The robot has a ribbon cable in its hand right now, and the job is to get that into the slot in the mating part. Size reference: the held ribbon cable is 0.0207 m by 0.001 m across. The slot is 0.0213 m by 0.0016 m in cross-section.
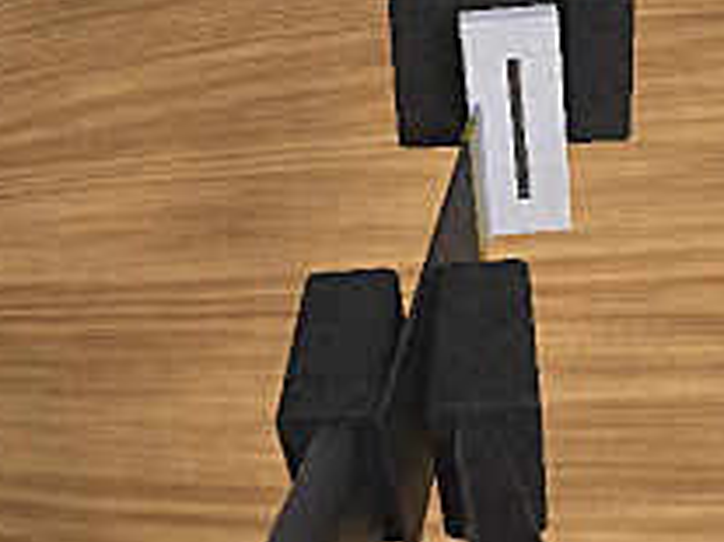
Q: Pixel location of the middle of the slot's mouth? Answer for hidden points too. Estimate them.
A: [518, 133]
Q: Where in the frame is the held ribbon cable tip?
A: [483, 171]
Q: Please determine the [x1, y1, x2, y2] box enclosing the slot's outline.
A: [506, 59, 529, 201]
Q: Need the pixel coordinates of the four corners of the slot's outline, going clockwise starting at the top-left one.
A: [506, 61], [518, 59], [529, 200], [518, 201]
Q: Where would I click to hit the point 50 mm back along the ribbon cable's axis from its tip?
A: [414, 430]
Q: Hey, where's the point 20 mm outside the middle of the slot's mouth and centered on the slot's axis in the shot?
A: [524, 206]
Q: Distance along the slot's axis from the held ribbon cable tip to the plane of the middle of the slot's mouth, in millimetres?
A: 2 mm
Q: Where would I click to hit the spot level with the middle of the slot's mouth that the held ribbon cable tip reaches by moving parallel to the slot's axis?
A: [483, 164]
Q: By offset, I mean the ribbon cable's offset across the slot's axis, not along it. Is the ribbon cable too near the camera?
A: No
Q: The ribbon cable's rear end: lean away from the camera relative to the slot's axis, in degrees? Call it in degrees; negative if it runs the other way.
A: 2
